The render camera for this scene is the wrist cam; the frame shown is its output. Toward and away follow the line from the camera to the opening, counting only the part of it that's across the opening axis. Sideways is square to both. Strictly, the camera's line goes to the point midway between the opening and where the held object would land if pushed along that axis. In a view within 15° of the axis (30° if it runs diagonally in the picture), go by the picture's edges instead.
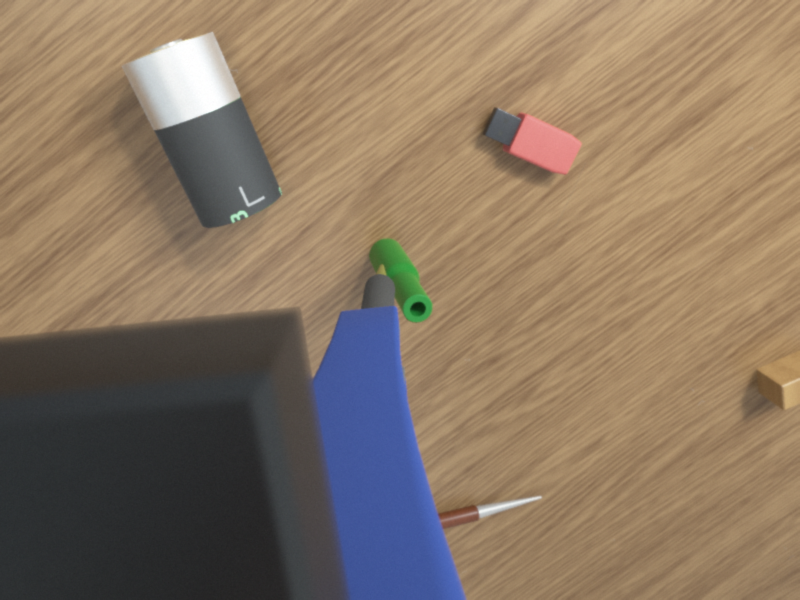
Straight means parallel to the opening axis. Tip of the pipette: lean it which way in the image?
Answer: Left

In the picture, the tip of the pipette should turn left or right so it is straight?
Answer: left

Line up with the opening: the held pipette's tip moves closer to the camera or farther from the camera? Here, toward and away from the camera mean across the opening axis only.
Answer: farther

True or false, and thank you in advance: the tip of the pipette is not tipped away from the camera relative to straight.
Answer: False

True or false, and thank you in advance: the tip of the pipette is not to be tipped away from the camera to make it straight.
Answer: True

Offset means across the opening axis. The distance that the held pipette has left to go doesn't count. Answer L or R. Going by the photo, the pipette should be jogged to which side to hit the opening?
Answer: R

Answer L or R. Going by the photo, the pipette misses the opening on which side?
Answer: L

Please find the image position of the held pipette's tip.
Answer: (382, 265)

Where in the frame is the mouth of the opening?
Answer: (418, 309)

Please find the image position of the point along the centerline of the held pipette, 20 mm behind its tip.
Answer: (380, 285)

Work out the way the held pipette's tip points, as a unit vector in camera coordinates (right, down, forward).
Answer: [0.00, -0.32, 0.95]

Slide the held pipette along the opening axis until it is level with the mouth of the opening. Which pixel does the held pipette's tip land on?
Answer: (372, 247)

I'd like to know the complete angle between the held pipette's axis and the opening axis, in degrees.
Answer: 12.7
